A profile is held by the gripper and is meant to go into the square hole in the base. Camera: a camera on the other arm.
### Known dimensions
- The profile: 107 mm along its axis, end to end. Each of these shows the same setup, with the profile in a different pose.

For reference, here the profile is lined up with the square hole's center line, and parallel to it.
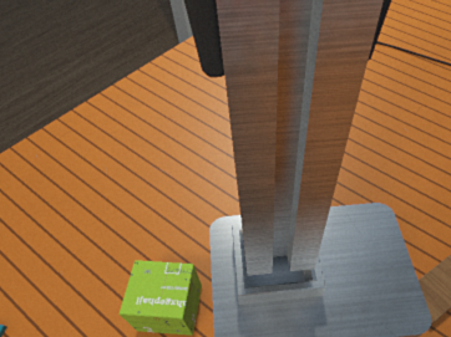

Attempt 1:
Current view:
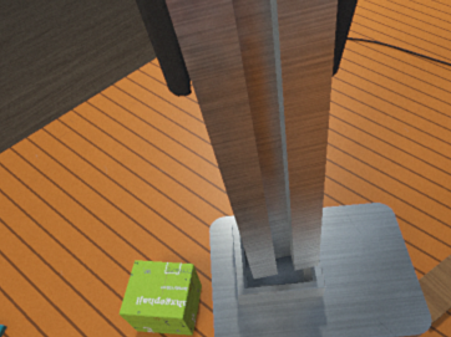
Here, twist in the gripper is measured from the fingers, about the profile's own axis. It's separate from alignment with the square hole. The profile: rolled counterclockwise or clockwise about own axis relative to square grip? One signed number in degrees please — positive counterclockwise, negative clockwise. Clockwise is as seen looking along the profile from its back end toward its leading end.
0
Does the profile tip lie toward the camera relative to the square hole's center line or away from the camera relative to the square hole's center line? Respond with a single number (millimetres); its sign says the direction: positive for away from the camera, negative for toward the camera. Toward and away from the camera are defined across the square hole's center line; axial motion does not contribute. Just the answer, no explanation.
+2
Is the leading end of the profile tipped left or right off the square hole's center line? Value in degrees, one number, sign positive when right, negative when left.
+6
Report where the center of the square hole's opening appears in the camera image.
[276, 254]
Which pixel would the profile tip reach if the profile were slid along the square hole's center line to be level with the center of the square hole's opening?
[279, 251]

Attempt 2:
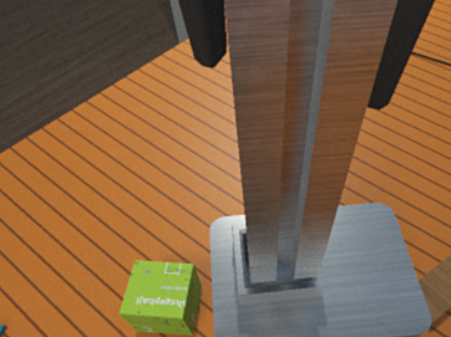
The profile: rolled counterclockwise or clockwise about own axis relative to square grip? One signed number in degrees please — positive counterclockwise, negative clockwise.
+29
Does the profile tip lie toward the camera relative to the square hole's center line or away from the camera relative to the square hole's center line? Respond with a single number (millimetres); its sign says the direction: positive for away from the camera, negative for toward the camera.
-3
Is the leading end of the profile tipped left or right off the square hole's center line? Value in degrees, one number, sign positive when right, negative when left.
0
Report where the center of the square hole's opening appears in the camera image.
[276, 254]
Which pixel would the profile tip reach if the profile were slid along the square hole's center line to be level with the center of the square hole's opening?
[280, 258]

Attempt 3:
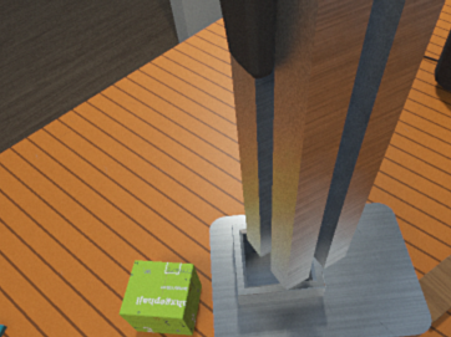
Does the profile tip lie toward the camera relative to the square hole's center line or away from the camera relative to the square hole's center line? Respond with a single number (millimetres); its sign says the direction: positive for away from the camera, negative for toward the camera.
-7
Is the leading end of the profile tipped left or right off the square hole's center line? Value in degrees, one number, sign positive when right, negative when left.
0
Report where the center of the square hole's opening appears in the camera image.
[276, 254]
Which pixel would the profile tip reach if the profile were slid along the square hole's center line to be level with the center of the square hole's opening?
[292, 267]

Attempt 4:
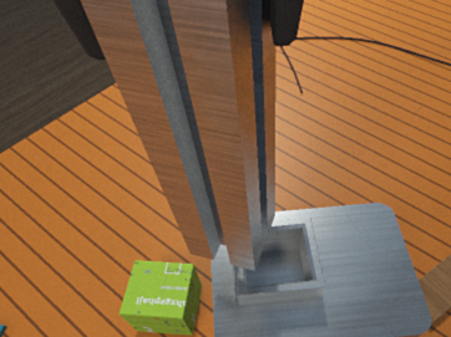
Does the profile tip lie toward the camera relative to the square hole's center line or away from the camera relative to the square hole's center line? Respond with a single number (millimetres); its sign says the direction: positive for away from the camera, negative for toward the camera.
+3
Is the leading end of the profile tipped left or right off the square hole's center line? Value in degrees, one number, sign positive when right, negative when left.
+1
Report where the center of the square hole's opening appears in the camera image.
[276, 254]
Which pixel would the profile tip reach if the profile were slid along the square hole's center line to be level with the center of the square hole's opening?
[236, 251]
